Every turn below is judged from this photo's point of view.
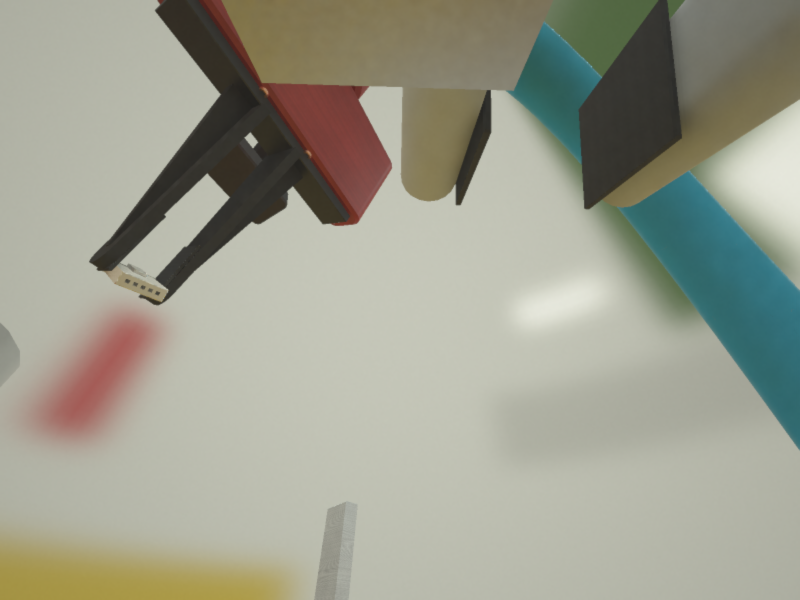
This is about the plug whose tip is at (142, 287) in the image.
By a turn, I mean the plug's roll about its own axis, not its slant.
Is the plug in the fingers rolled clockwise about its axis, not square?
No
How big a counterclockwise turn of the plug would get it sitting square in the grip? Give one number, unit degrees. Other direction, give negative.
-13
